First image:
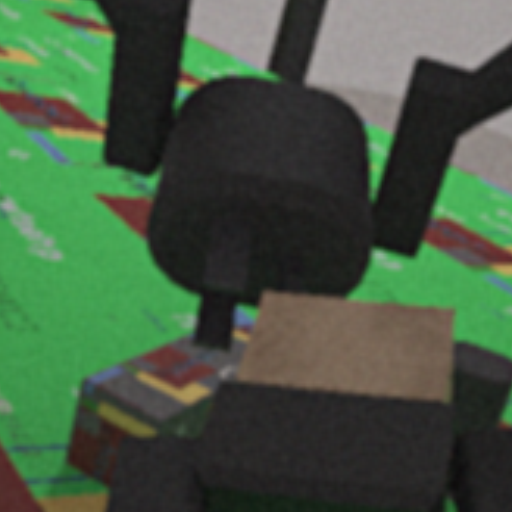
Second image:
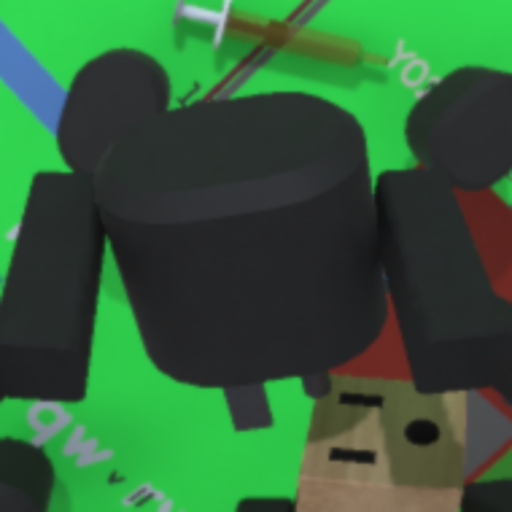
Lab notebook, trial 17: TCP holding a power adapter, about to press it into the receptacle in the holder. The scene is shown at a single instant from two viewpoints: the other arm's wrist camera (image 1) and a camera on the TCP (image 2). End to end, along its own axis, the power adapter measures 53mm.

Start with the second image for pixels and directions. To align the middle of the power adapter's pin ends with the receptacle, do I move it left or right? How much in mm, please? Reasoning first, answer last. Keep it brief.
Tip at (283, 396), receptacle at (387, 429)
Gap along the axis ≈ 5.5 mm
Pushed straight in, it lands at (283, 415)
Its miss has a component of 105.3 px left
Scale that way ≈ 5.9 px/mm
Offset = 105.3 / 5.9 = 17.8 mm
Final answer: right, 17.8 mm

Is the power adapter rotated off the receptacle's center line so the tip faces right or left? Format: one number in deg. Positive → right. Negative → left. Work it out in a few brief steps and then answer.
Tip at (283, 396)
50 mm back along its center line: (228, 158)
If it were straight, that would be at (284, 164)
The difference has a component of 57.4 px left
At about 7.27 px/mm, that's 57.4 / 7.27 = 7.9 mm
Its tail end leans asin(7.9 / 50) = 9° that way, so its tip points right
Final answer: +9

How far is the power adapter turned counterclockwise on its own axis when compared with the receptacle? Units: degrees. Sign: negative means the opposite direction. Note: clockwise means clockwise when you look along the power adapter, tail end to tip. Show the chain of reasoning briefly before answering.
Across its tip, its midline runs from (234, 403) to (331, 387)
Matched to the receptacle, that would run from (236, 394) to (331, 396)
So it's rolled about 14° counterclockwise
Final answer: +14

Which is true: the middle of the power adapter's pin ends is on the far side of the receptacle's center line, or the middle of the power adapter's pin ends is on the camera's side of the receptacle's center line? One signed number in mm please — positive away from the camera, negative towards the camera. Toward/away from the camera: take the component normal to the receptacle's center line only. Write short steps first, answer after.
The second image: tip at (283, 396), receptacle at (387, 429)
The first image: tip at (250, 324), receptacle at (361, 358)
Let g be the gap along the axis, d the offset away from the second image's camera, and s the offset to the right in the second image
s ≈ -17.8 mm
In the second image it looks 3.8 mm out along the axis: 0.61 g + 0.79 d + 0.07 s = 3.8
In the first image it looks 1.5 mm out along the axis: 0.74 g - 0.67 d + 0.06 s = 1.5
Solving: g = 5.4 mm, d = 2.2 mm
Final answer: +2.2

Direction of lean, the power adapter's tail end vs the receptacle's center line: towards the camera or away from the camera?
away
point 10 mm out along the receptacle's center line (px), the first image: (371, 311)
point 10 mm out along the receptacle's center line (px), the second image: (392, 394)
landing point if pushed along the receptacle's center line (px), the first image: (241, 350)

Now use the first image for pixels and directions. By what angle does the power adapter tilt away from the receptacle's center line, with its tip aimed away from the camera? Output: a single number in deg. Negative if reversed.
-3

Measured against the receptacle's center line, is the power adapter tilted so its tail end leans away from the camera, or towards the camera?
away

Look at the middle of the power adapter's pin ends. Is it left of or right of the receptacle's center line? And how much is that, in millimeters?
left, 17.2 mm
